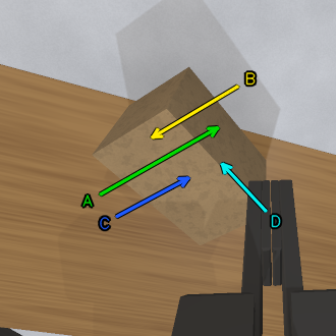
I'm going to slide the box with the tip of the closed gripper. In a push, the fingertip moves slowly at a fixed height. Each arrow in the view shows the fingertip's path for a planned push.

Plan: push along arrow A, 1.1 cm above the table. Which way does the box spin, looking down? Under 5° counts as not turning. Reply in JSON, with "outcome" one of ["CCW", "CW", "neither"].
{"outcome": "CW"}
